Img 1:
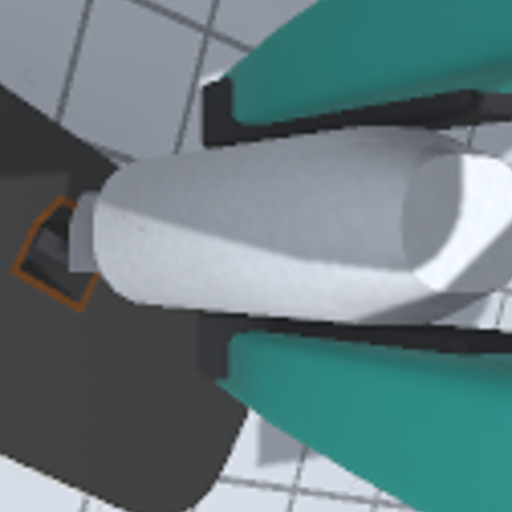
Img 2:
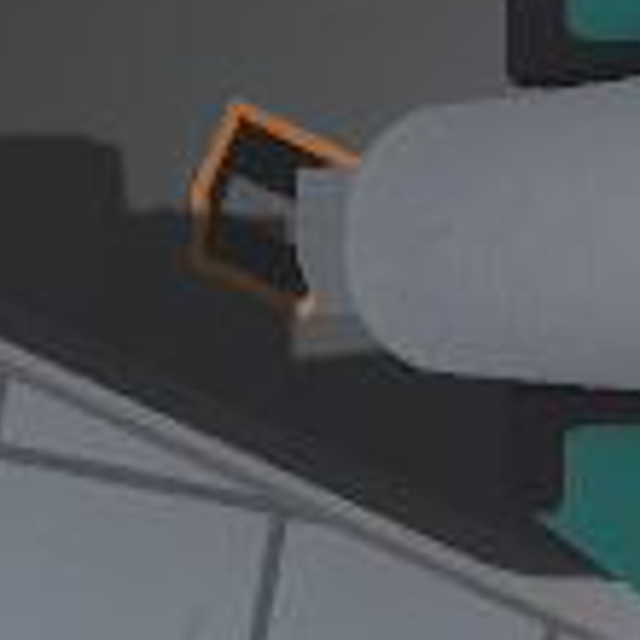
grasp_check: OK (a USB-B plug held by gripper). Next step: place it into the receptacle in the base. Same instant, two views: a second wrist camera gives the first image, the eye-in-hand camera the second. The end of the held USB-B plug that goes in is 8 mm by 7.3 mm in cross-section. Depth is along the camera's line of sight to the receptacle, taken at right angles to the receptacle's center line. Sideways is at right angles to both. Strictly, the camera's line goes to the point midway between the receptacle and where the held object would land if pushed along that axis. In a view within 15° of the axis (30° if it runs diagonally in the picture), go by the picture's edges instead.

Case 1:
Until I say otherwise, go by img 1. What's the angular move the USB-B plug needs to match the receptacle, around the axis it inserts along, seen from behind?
26 degrees clockwise
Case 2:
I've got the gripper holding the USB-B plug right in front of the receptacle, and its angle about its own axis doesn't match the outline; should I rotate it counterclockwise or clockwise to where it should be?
Rotate it 26° clockwise.
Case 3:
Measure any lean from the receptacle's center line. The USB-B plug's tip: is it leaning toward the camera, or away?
away
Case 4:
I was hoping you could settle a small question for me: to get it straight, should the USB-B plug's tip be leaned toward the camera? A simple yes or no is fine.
Yes
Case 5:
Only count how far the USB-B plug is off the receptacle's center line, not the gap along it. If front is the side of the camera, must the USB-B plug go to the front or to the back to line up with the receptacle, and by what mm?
To the back, 2.5 mm.
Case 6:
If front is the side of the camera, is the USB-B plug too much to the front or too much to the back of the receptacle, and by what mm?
Too much to the front, 2.5 mm.
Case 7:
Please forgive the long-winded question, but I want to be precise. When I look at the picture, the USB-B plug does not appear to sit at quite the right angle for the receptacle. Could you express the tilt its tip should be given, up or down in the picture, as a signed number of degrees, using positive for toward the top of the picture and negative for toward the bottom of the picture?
+5°
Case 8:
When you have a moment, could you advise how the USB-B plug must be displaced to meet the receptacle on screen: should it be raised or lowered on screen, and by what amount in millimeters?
Lowered, 2.6 mm
